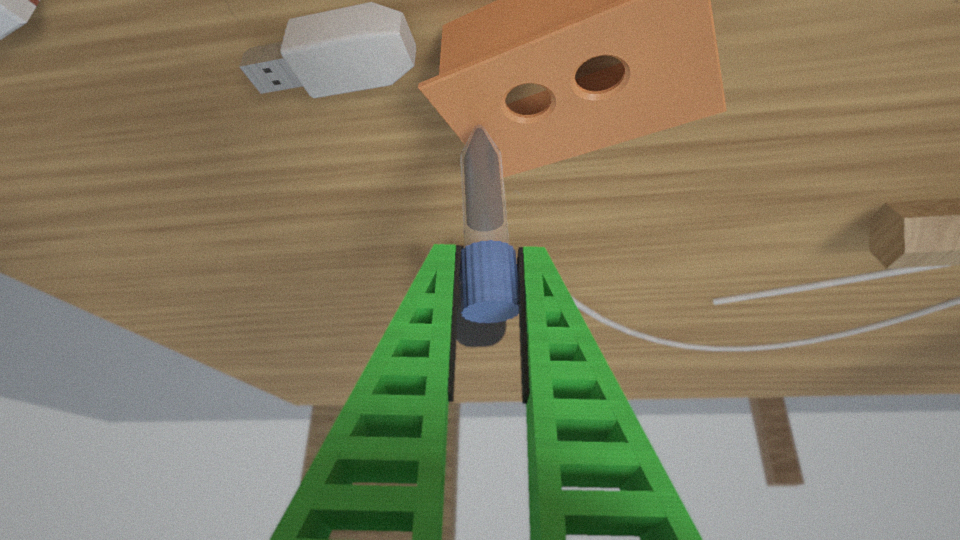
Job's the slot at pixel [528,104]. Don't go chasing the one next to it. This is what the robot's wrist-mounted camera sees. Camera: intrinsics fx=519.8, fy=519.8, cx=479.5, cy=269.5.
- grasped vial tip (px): [478, 128]
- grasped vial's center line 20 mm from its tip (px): [484, 204]
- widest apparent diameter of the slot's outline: 47 px
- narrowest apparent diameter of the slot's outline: 34 px
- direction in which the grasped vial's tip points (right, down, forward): [-0.05, -0.89, 0.45]
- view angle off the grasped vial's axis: 48°
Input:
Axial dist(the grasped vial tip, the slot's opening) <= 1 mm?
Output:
yes
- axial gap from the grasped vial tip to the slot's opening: 0 mm
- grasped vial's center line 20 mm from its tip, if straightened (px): [476, 204]
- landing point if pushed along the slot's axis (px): [478, 127]
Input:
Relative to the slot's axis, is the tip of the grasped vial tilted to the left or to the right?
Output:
left
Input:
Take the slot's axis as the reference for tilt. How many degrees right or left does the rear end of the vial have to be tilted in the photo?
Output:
4° left.
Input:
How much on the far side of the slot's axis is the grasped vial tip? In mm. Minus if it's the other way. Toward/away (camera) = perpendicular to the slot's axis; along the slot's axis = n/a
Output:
7
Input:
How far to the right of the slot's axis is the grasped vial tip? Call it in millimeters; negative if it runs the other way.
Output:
-11
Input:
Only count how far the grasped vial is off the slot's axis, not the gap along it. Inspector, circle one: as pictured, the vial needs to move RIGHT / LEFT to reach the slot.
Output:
Right
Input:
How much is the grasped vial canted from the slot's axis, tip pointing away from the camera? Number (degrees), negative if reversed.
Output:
0
